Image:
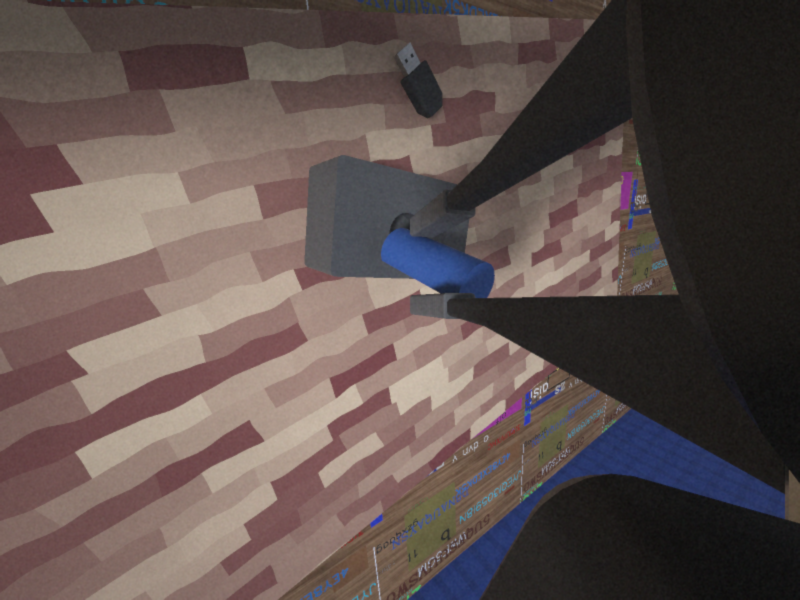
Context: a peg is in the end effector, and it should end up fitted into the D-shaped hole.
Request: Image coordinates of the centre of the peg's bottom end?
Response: (398, 249)
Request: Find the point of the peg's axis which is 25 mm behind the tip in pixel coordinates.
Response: (433, 266)
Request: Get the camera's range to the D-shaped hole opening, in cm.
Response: 17.9 cm
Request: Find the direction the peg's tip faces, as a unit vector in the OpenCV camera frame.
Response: [-0.62, -0.41, 0.67]
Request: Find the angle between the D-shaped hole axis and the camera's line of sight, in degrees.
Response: 36
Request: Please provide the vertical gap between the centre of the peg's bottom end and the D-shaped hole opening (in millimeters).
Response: 9
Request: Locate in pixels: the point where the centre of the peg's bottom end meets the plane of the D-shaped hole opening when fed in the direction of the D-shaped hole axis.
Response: (388, 248)
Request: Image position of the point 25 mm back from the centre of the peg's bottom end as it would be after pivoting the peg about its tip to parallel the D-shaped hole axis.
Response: (430, 253)
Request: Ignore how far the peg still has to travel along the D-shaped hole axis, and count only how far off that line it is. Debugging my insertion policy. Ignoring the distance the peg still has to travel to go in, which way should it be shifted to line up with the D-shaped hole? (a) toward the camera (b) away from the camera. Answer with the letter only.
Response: b
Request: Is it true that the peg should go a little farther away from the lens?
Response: Yes
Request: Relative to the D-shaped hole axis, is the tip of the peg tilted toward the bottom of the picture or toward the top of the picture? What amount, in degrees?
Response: 13° up
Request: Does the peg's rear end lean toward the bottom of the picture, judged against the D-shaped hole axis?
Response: Yes
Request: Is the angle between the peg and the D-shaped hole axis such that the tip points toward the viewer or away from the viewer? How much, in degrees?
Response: 7° toward
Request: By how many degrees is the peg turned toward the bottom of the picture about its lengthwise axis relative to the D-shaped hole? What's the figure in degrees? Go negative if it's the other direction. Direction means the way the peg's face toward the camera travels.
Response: 0
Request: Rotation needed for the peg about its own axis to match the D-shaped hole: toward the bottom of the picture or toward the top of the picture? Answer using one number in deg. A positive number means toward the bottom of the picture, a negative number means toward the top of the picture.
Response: 0
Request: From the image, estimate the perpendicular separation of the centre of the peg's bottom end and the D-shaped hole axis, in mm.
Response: 14
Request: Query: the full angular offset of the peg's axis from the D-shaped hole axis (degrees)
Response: 15
